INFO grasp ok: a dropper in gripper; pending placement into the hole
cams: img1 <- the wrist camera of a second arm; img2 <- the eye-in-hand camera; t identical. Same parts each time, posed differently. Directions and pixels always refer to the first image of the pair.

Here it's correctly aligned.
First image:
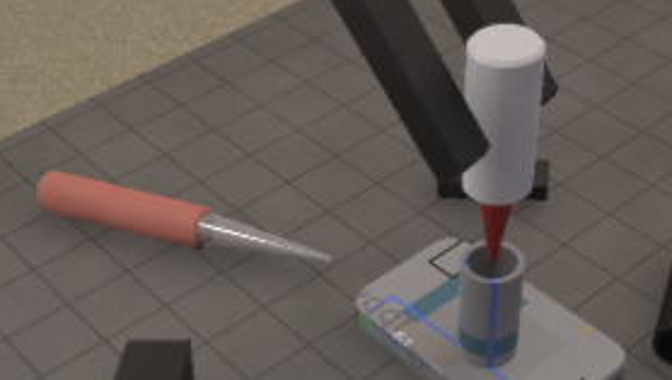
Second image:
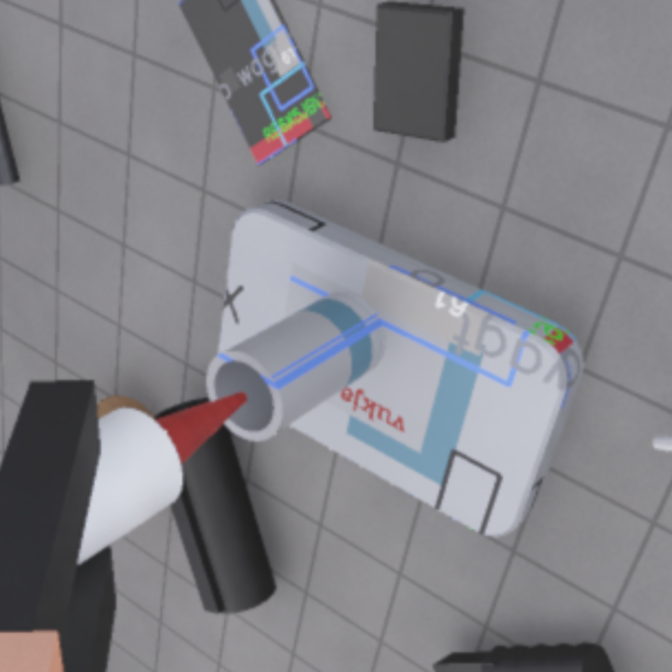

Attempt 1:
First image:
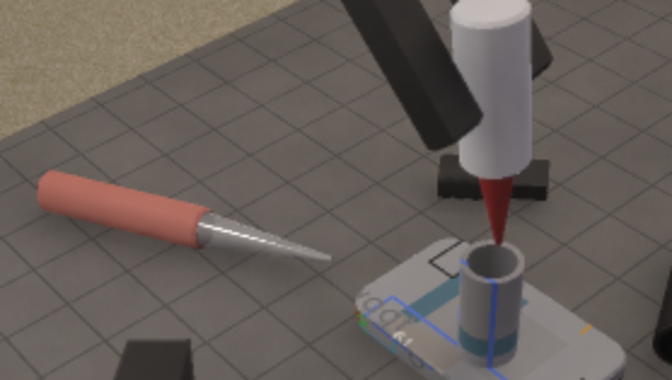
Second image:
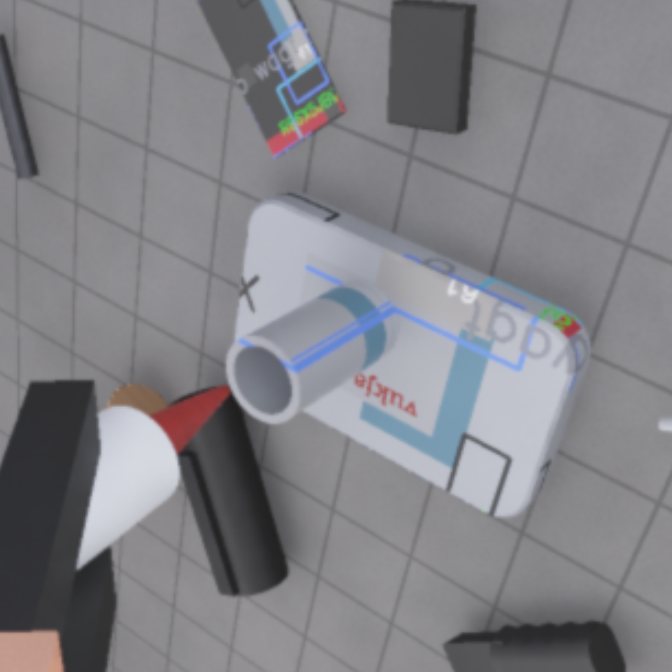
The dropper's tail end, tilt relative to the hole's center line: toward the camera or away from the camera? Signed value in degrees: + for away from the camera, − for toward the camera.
3

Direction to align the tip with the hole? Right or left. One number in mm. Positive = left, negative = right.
1.4

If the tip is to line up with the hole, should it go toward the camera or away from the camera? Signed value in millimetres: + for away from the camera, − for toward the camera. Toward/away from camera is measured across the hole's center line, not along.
1.8
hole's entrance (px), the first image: (492, 261)
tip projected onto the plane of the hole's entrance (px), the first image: (497, 266)
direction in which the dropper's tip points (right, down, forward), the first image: [0.12, 0.70, 0.70]

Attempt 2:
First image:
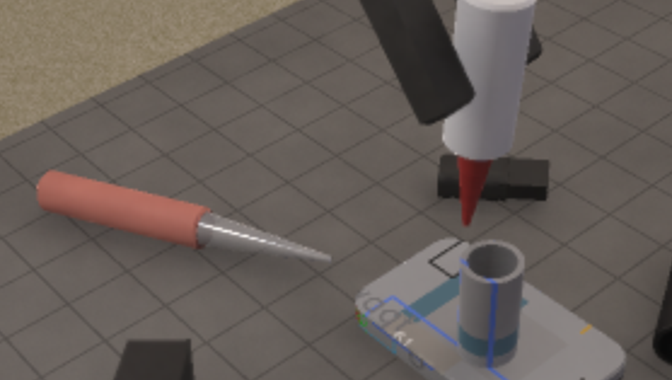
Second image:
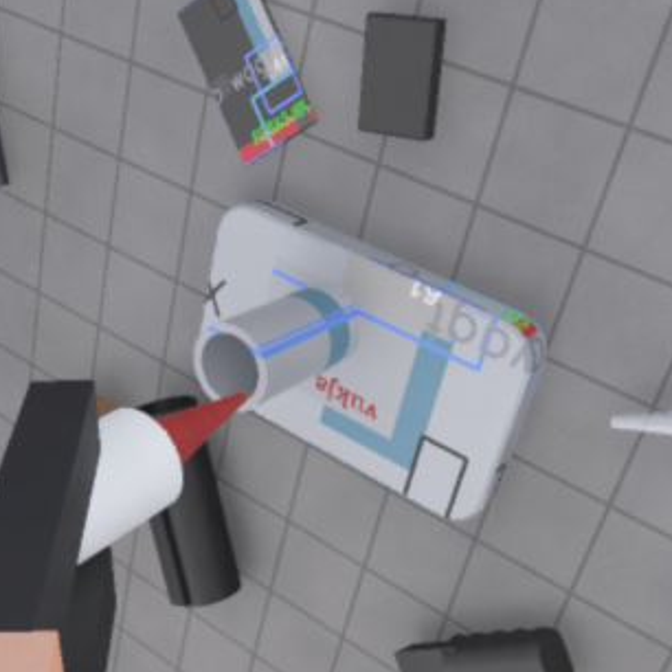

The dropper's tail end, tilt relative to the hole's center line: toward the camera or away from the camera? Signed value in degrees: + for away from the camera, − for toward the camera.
4

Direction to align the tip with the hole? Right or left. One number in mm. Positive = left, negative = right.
-7.7

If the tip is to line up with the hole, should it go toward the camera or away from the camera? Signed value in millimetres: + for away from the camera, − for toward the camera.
-5.6
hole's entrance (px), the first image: (492, 261)
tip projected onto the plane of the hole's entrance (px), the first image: (465, 246)
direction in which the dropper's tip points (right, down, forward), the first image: [-0.04, 0.70, 0.71]

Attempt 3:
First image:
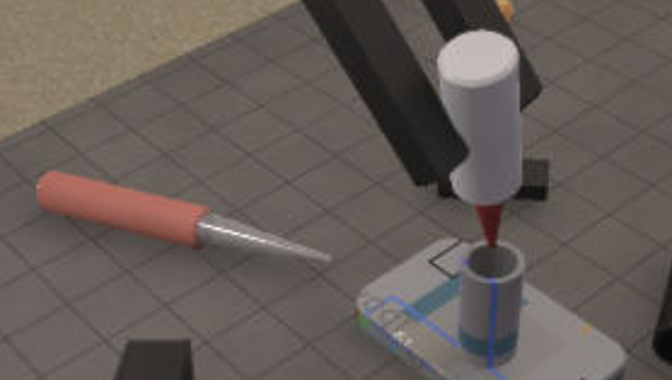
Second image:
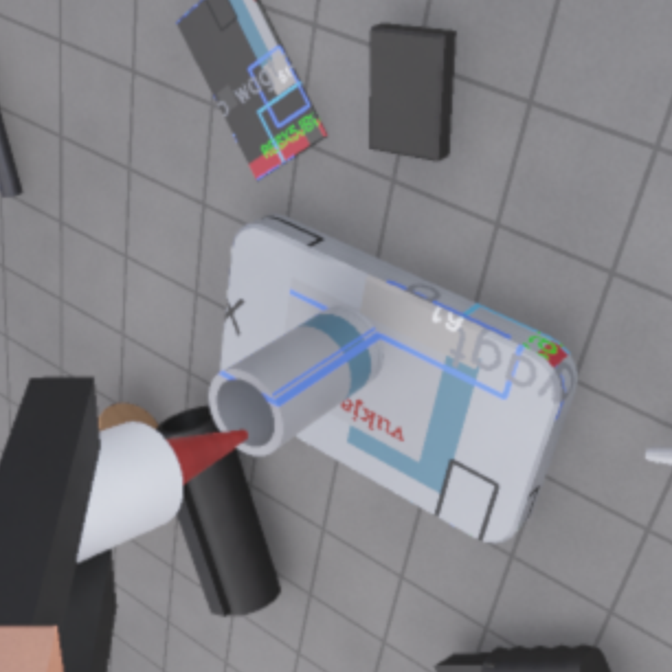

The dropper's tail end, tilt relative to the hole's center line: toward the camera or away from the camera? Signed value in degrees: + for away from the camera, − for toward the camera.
-10

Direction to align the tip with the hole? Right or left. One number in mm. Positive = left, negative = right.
-0.3

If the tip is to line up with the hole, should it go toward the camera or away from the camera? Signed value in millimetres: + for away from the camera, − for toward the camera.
-3.3
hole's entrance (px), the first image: (492, 261)
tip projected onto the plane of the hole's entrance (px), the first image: (491, 253)
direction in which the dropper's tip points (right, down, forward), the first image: [0.15, 0.52, 0.84]

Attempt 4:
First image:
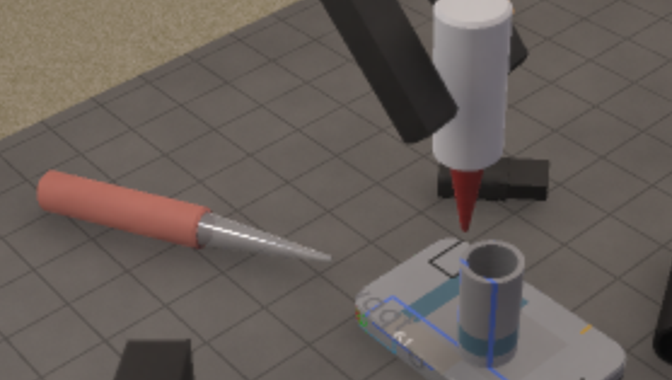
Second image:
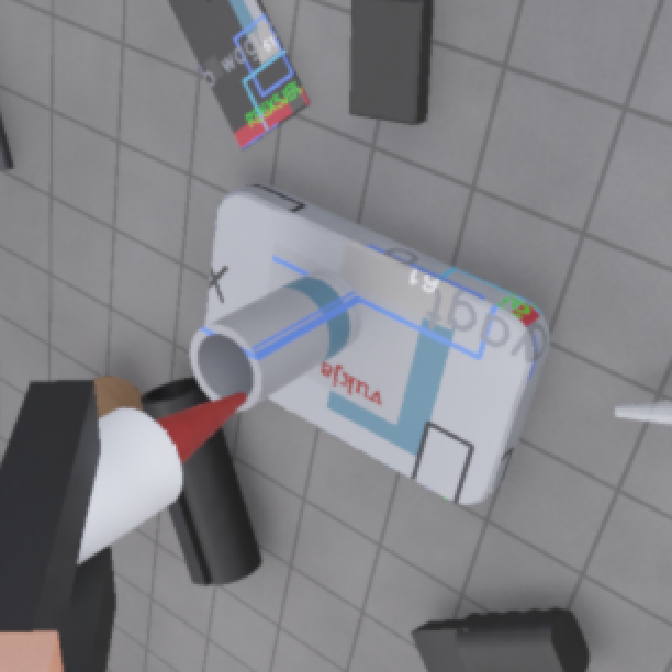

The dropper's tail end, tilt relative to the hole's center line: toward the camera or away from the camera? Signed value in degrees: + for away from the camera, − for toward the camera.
0

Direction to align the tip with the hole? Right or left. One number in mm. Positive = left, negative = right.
-8.0

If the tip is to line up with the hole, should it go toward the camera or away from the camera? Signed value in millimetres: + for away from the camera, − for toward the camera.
-5.5
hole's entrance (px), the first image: (492, 261)
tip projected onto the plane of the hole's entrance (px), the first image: (464, 247)
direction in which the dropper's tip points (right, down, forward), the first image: [0.04, 0.66, 0.75]
